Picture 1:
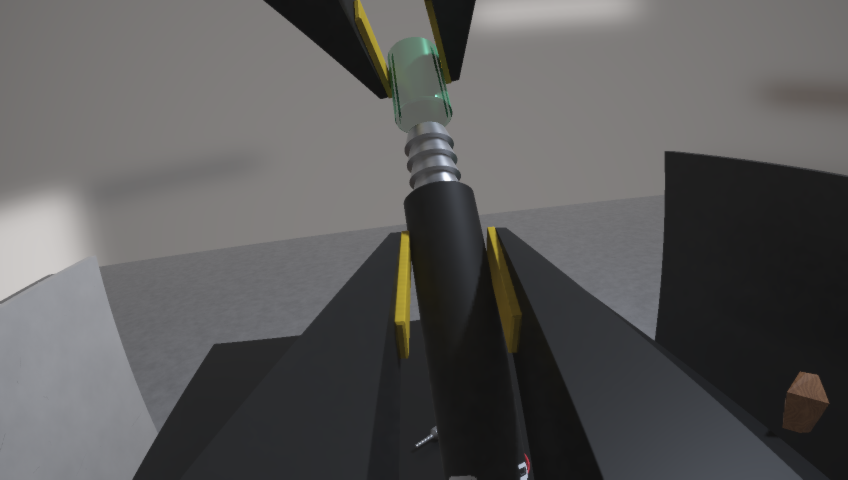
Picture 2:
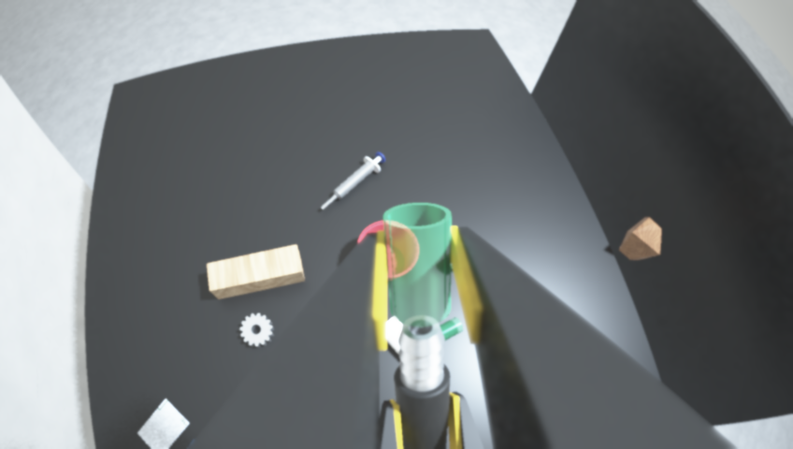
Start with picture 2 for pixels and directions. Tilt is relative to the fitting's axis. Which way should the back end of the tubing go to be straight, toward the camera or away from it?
Toward the camera, by 3.7°.
